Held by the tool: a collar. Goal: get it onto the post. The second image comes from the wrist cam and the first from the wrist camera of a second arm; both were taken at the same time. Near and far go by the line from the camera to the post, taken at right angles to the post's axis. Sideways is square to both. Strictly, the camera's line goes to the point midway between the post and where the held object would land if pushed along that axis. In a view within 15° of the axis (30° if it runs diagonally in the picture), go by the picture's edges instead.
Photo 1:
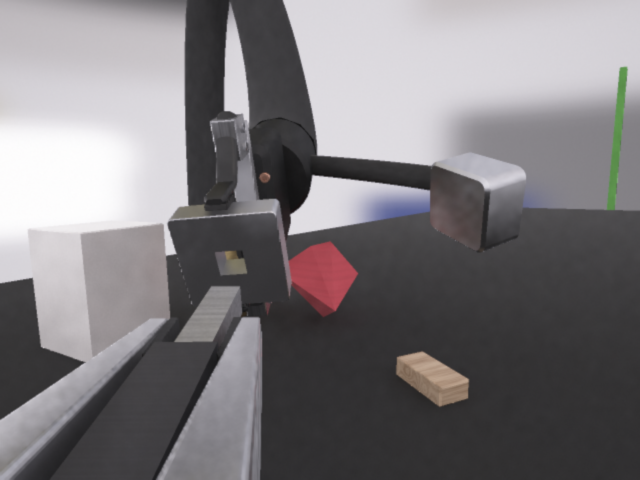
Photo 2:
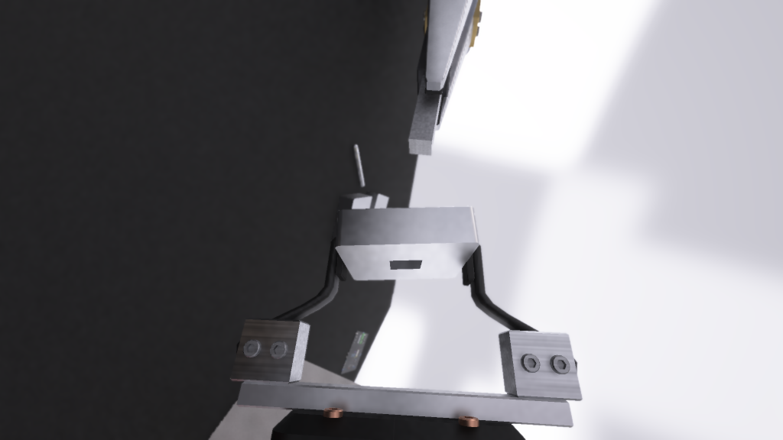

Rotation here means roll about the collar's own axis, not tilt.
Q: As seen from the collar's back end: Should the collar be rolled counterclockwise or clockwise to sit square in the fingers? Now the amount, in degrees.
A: Counterclockwise, 1°
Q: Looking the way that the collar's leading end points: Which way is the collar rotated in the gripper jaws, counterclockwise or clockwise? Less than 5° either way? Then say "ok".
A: ok
